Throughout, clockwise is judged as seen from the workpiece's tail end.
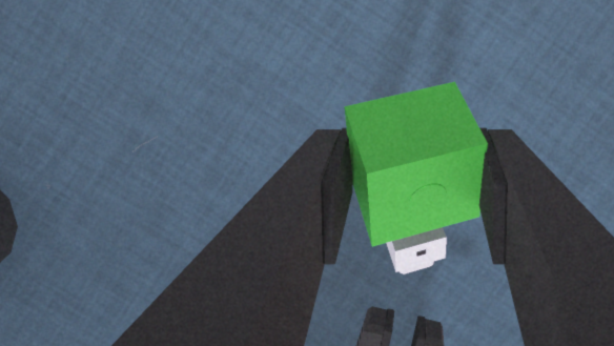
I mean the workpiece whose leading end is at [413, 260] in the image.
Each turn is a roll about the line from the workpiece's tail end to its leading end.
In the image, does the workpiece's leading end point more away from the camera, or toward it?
away

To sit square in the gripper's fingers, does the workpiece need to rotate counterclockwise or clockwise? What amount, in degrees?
clockwise, 17.7 degrees
